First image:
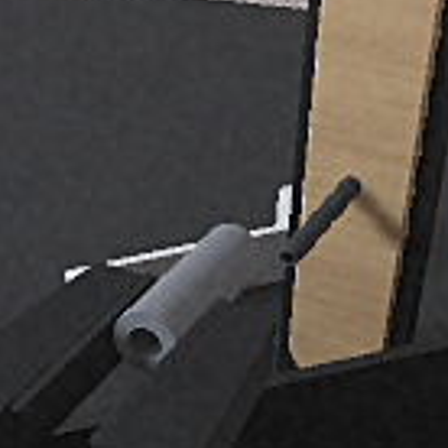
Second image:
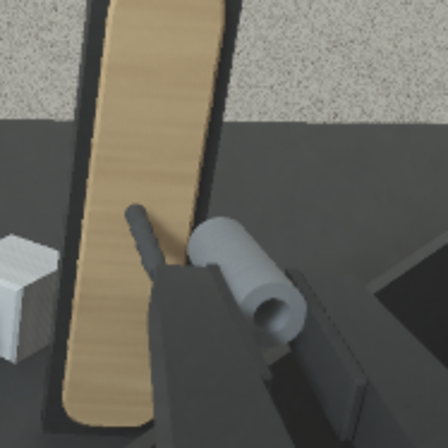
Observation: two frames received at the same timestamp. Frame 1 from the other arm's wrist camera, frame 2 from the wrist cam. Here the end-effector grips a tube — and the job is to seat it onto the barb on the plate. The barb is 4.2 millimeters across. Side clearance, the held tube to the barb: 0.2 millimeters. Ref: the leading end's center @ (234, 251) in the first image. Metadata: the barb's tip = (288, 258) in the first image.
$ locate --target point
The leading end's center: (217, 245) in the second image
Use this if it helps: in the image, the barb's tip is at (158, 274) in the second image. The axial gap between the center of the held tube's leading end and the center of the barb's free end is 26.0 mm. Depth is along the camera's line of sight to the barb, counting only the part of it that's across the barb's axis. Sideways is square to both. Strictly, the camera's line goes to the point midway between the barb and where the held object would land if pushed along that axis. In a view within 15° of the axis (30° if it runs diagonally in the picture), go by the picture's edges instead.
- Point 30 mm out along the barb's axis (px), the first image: (204, 354)
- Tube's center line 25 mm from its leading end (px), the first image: (151, 337)
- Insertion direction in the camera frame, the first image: [0.52, -0.51, 0.68]
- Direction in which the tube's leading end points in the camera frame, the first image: [0.48, -0.46, 0.74]
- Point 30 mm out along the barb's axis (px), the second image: (190, 359)
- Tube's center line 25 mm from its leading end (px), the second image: (267, 310)
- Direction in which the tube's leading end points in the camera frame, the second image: [-0.07, -0.37, 0.93]
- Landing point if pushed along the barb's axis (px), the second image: (185, 183)
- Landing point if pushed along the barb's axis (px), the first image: (308, 173)
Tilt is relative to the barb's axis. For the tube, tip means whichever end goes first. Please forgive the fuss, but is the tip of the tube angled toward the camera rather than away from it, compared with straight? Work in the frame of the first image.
No
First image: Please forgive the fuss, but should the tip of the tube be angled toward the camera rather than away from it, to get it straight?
Yes
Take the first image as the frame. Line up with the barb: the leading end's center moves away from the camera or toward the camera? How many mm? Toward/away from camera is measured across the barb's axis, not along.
Away, 15.4 mm
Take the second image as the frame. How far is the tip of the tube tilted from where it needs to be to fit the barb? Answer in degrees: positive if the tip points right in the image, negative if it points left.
-4°
